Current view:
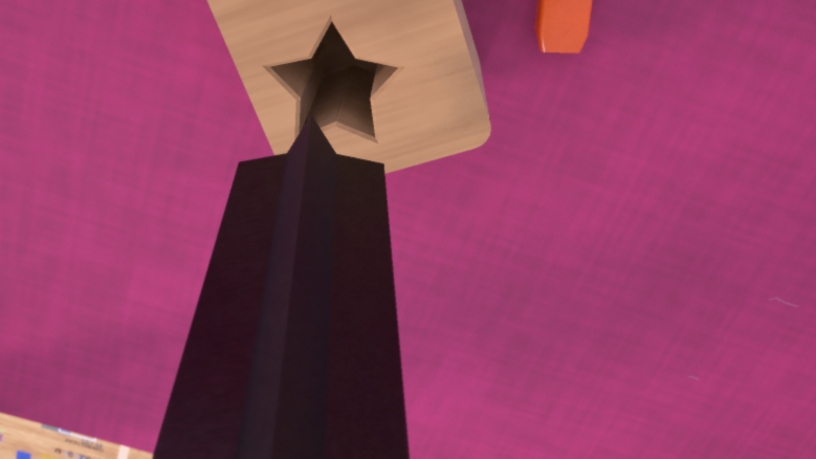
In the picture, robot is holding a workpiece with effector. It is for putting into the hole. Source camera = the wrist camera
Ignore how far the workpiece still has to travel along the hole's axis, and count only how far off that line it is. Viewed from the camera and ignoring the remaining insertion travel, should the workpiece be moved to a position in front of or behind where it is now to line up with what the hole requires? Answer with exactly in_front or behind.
in_front
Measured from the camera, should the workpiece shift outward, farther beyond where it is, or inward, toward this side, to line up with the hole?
Inward
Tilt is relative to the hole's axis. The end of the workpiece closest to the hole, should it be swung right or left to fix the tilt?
It should be swung right.
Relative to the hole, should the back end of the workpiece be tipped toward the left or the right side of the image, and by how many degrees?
Toward the left side, 6 degrees
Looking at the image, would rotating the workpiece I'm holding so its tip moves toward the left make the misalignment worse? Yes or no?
Yes
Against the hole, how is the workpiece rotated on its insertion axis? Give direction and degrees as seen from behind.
Clockwise 3°
